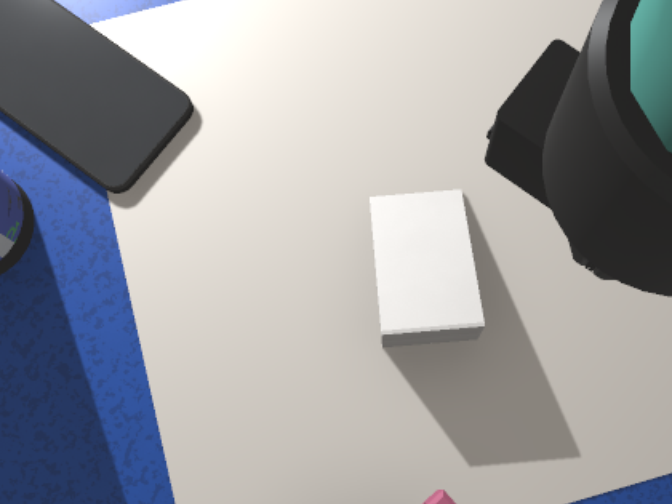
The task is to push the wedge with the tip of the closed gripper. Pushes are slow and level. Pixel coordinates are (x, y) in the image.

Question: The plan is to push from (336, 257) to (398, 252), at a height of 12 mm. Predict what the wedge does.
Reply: It slides, and turns clockwise by about 20° (seen from above).

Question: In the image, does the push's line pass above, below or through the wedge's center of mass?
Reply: Above it

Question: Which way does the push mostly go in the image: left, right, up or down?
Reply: right
